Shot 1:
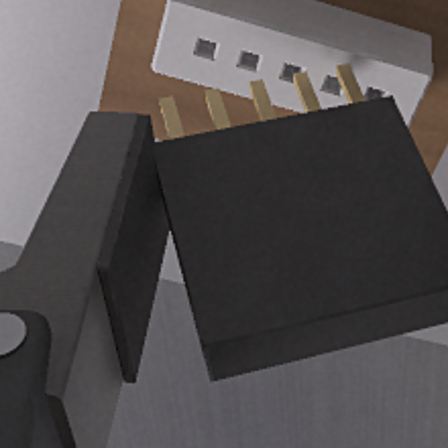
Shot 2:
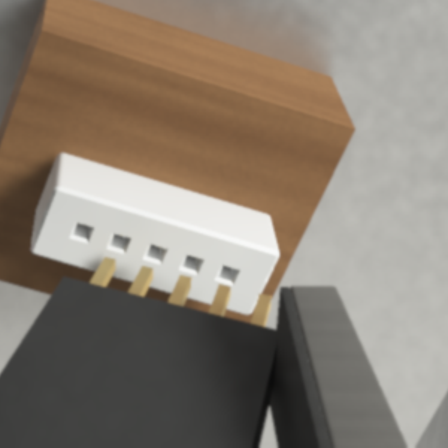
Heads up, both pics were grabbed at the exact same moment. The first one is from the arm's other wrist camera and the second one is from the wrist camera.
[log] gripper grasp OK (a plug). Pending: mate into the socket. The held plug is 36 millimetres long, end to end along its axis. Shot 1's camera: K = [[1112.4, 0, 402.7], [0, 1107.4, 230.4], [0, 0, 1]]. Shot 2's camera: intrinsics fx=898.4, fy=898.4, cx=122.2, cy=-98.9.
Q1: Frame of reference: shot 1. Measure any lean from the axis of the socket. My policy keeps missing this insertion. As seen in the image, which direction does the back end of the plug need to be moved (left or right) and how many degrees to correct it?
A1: Left, 20 degrees
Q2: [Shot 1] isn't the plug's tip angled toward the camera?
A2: yes
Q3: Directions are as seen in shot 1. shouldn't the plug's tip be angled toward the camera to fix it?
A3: no
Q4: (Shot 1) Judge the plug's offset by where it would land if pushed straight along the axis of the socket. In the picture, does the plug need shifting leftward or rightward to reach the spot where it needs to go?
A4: It needs shifting rightward.
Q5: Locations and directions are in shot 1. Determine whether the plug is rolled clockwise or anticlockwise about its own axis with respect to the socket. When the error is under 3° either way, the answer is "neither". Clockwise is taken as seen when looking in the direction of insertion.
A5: Anticlockwise
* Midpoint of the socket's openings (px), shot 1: [292, 73]
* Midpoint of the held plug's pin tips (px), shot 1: [256, 85]
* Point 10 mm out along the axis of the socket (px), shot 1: [285, 127]
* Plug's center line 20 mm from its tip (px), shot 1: [302, 212]
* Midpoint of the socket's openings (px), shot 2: [155, 254]
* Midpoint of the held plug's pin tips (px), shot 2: [185, 281]
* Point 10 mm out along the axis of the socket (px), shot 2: [158, 310]
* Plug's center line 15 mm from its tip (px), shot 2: [151, 359]
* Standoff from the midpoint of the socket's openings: 4 mm
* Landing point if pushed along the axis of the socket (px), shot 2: [183, 260]
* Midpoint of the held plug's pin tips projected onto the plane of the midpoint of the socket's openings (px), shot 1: [259, 65]
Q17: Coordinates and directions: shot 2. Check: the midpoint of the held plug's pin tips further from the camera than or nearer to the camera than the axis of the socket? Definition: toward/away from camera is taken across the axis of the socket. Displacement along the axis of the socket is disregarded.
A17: Further
